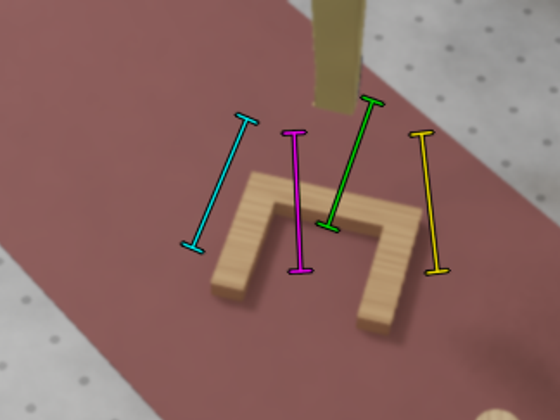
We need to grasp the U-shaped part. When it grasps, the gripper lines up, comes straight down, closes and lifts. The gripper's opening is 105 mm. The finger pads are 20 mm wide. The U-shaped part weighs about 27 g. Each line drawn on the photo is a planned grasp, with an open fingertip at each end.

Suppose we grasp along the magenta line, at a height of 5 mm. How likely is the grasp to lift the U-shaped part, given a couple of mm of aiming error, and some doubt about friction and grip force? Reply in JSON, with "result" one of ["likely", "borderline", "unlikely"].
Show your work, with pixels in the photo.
Open fingertips: (294, 132) and (300, 271)
Way in: clear.
The fingers overlap it by 5 mm from their tips.
Width at the pads: 24 mm
Once gripped, the pads press on it head-on.
Weight: about 27 g
Center of mass: (322, 239), 32 mm horizontally from the middle of where it's gripped
The pads can hold that.
Answer: {"result": "likely"}
